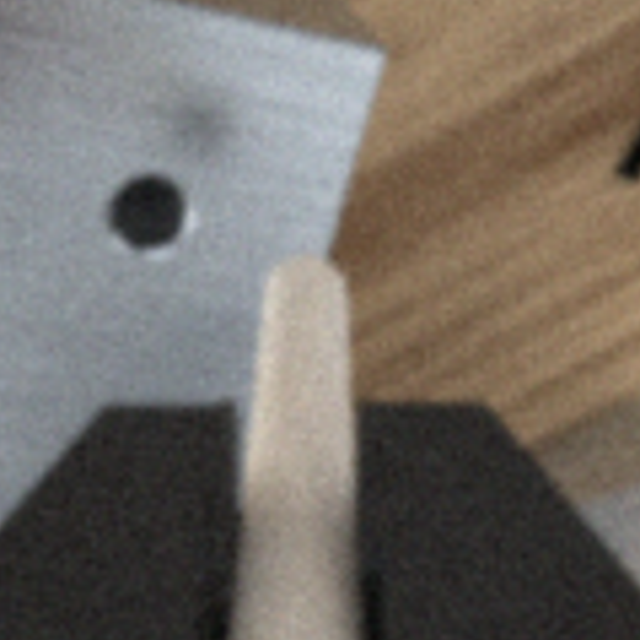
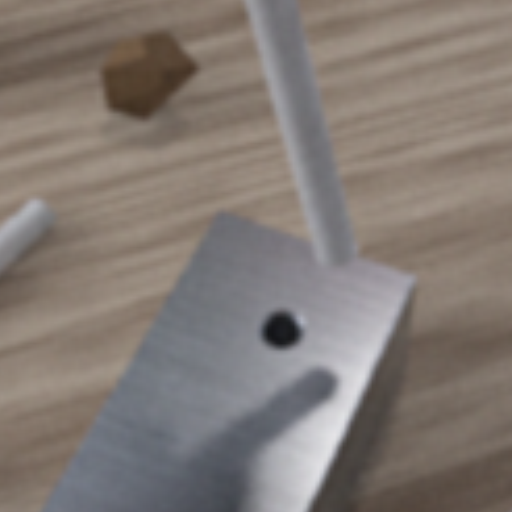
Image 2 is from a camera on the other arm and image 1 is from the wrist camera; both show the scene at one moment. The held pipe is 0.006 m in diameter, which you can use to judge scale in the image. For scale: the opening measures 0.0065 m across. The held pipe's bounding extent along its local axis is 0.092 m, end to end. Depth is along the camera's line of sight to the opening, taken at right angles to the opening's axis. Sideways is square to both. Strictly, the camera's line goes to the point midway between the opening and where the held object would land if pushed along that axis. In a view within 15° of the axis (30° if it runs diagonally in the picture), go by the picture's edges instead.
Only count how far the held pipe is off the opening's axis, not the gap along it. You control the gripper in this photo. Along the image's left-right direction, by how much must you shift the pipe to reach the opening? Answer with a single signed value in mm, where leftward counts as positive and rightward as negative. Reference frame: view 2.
+8.7 mm

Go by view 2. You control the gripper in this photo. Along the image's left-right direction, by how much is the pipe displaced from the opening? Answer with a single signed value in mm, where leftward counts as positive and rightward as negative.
-8.7 mm

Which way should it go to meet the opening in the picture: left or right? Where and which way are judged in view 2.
Left

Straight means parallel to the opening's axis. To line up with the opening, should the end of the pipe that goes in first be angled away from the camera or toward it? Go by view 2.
away

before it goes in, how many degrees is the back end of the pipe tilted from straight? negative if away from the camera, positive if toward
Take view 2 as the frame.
-11°

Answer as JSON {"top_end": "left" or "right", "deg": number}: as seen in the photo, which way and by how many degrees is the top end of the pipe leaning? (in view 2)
{"top_end": "left", "deg": 11}

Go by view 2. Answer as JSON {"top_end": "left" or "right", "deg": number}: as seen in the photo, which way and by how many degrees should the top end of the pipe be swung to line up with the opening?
{"top_end": "right", "deg": 11}
